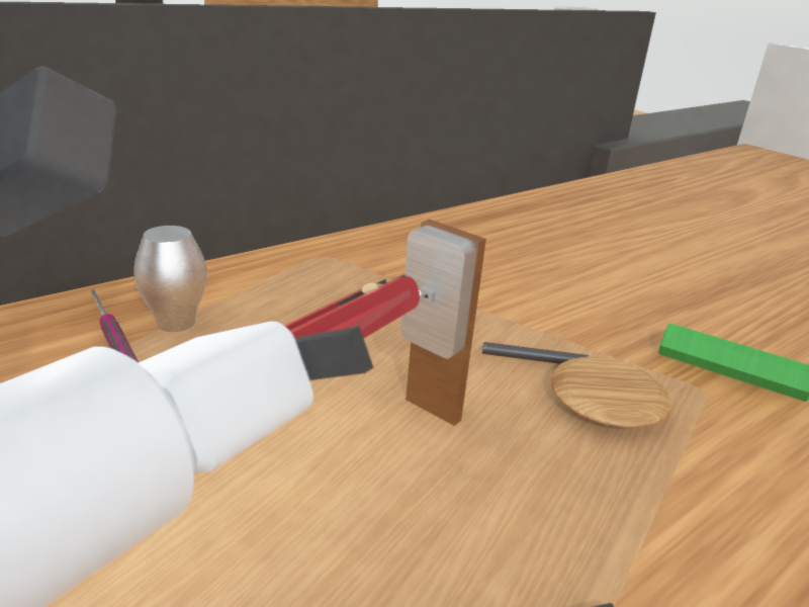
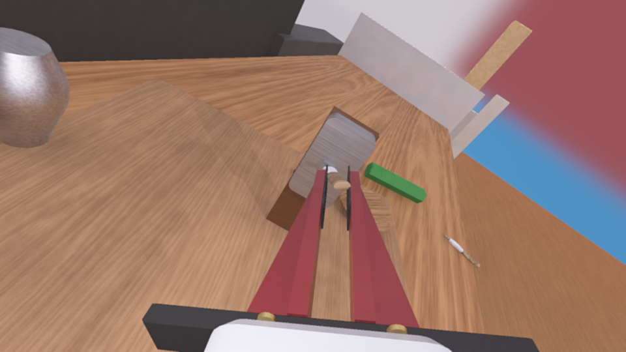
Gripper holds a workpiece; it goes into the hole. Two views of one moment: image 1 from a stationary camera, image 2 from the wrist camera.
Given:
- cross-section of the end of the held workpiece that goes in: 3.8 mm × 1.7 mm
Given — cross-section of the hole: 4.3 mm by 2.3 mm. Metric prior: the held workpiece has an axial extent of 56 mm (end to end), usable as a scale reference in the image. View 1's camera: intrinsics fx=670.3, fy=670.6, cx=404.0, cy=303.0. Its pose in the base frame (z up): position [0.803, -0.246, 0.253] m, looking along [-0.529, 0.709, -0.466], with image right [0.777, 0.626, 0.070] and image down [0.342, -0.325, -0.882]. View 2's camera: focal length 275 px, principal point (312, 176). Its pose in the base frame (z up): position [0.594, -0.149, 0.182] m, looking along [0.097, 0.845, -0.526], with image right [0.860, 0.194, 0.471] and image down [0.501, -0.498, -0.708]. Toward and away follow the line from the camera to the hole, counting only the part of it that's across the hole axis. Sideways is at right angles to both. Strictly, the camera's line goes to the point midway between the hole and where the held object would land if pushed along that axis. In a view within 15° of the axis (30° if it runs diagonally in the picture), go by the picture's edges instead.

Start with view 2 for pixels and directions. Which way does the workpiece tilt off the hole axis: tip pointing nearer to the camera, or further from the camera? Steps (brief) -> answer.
Tip at (325, 167)
50 mm back along its center line: (339, 183)
If it were straight, that would be at (311, 210)
The difference has a component of 29.0 px nearer to the camera
At about 1.52 px/mm, that's 29.0 / 1.52 = 19.1 mm
Its tail end leans asin(19.1 / 50) = 22° that way, so its tip points further from the camera
Answer: further

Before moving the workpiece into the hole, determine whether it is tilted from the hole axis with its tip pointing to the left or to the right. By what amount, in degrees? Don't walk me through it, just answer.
left, 11 degrees

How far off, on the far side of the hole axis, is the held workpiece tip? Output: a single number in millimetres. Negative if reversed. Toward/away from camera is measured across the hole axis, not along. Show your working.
View 2: tip at (325, 167), hole at (327, 167)
View 1: tip at (422, 294), hole at (425, 295)
Let g be the gap along the axis, d the offset away from view 2's camera, and s the offset to the right in view 2
s ≈ -1.1 mm
In view 2 it looks -0.2 mm out along the axis: 0.5 g + 0.87 d = -0.2
In view 1 it looks -1.1 mm across the axis (down is positive): 0.89 d + 0.46 s = -1.1
Solving: g = 0.8 mm, d = -0.7 mm
Answer: -0.7
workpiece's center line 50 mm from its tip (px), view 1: (376, 289)
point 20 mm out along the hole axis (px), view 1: (402, 308)
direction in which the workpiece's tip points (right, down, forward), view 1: [0.46, 0.04, 0.89]
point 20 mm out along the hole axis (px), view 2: (322, 182)
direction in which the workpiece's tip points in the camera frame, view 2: [-0.10, -0.20, 0.97]
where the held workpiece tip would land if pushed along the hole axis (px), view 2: (325, 166)
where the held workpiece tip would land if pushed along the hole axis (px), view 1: (423, 294)

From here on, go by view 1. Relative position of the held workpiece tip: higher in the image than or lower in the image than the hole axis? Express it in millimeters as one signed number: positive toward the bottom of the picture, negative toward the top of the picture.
-1.1

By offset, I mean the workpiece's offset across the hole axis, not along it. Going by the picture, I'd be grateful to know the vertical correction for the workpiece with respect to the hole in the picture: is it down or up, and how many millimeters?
Down, 1.1 mm
